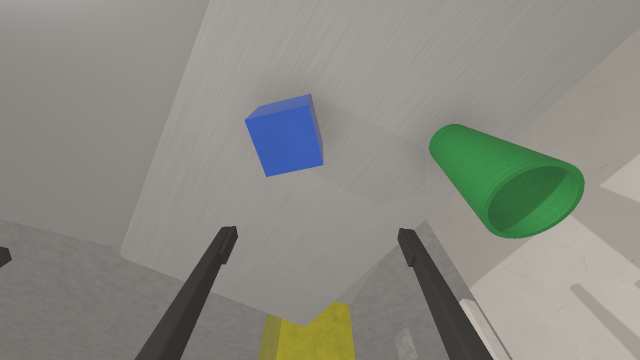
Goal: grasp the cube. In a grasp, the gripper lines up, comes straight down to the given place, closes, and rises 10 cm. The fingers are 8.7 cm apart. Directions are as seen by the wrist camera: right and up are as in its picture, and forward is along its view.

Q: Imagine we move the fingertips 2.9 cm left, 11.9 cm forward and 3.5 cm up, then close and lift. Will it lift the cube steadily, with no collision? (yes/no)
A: no

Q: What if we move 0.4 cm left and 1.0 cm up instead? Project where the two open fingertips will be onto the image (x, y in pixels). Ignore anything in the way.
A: (230, 213) and (391, 215)

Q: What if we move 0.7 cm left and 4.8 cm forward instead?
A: (250, 217) and (367, 218)

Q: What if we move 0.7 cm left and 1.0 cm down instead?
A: (224, 249) and (385, 251)

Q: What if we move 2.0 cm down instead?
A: (237, 267) and (398, 269)

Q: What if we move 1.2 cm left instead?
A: (214, 231) and (375, 233)

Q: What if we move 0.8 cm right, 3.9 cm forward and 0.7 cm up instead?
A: (267, 209) and (390, 210)

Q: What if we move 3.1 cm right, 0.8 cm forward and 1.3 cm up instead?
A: (296, 206) and (448, 208)
